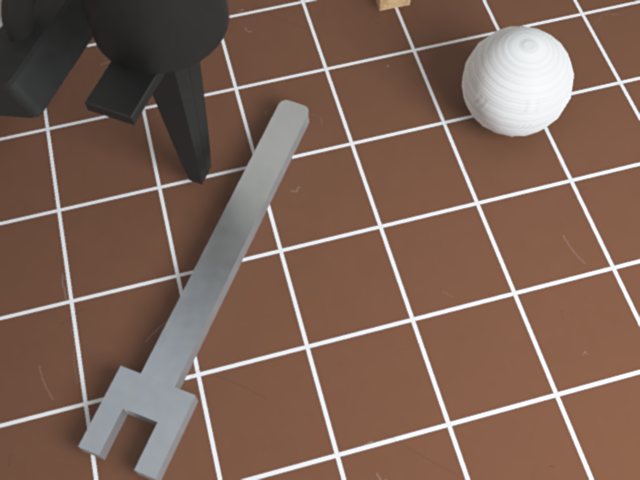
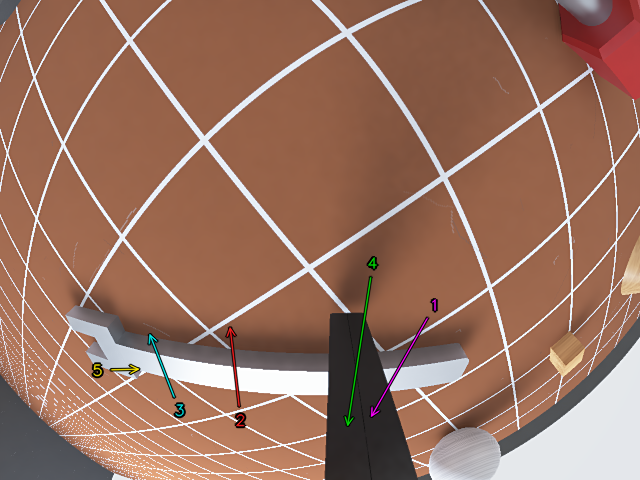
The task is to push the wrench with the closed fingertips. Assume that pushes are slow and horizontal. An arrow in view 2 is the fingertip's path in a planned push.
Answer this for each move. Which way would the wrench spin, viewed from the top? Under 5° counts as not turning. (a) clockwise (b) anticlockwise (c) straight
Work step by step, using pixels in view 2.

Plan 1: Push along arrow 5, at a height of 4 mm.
Center of mass: (216, 367)
Path: (111, 369) to (138, 369)
Looking along the push, its line passes 2 mm left of the center of mass.
That leaves almost no lever to turn it.
Answer: c
